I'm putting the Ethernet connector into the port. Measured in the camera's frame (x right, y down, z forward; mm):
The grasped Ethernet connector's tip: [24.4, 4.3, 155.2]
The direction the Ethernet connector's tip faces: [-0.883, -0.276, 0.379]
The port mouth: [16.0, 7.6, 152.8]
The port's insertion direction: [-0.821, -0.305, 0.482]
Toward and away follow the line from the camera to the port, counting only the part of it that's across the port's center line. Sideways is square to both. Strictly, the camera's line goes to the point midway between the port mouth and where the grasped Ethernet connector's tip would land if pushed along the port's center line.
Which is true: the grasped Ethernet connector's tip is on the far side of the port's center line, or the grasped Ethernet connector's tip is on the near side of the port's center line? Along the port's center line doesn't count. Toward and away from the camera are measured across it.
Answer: Far side
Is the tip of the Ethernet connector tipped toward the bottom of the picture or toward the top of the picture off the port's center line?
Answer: Down
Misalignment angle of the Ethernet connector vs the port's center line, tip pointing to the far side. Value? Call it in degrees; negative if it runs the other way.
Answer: -6.5
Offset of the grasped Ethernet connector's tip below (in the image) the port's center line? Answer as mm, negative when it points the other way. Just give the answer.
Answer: -6.0
